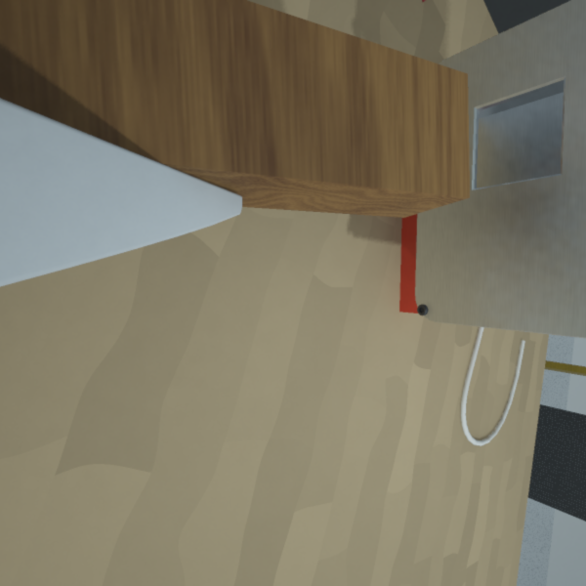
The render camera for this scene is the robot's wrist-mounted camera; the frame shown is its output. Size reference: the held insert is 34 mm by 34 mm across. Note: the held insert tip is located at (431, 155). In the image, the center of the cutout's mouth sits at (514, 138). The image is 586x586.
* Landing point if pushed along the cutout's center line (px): (493, 188)
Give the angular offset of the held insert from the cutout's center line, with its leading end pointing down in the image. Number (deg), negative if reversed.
-3
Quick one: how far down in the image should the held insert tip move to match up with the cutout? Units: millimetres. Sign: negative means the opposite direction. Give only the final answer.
-18.6
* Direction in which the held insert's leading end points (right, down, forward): [0.88, -0.05, 0.48]
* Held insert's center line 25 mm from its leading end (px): (361, 143)
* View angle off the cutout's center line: 30°
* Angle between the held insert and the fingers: 44°
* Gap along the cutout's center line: 47.5 mm
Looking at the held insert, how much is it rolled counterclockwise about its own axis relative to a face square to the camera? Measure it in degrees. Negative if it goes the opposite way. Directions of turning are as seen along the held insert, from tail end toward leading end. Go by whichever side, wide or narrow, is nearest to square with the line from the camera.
+23
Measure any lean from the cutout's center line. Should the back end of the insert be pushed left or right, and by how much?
Right, 20°
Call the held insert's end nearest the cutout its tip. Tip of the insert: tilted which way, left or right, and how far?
20° to the right
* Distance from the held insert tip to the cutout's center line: 20.6 mm
